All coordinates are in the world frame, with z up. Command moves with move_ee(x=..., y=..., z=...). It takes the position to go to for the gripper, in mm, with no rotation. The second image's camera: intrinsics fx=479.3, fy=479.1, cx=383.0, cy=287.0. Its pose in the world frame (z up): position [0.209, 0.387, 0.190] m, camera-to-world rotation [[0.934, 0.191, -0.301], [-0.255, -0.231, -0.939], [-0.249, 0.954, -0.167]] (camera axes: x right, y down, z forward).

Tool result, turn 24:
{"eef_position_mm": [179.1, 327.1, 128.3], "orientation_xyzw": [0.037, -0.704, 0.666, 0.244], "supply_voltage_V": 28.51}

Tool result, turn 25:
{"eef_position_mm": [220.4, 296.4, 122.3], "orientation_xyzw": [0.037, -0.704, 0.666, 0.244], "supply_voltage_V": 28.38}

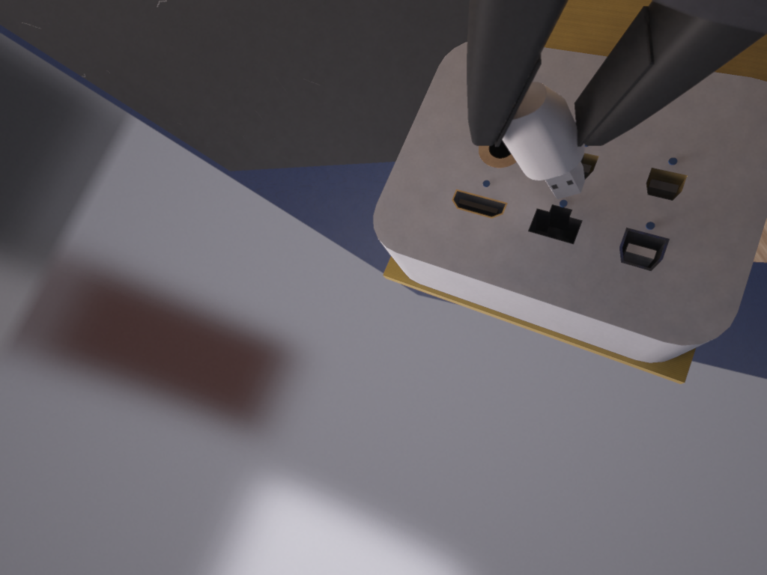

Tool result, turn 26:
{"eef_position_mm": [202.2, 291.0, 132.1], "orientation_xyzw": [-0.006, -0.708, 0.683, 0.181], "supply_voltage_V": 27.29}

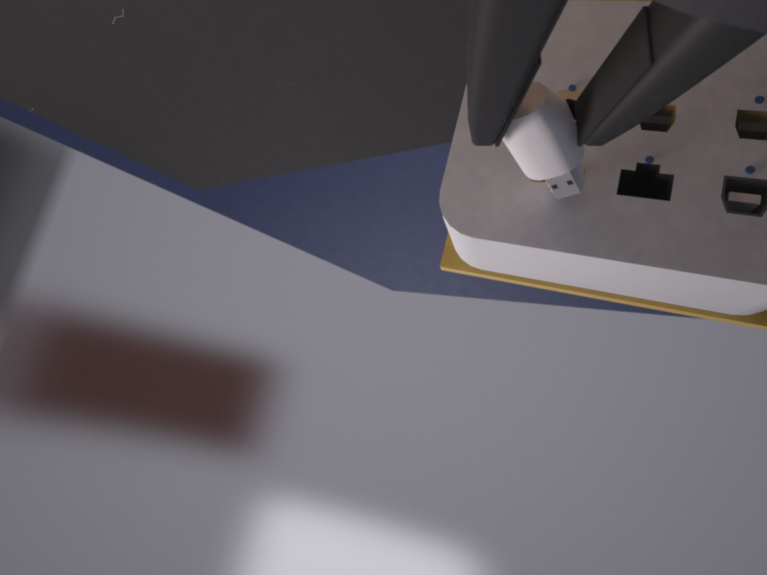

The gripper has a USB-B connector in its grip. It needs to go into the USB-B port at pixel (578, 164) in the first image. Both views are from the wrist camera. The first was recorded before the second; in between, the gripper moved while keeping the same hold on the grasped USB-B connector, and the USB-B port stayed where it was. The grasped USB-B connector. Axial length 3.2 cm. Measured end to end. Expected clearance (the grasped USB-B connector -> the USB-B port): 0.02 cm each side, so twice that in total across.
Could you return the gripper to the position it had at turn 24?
move_ee(x=179.1, y=327.1, z=128.3)

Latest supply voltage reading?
27.29 V
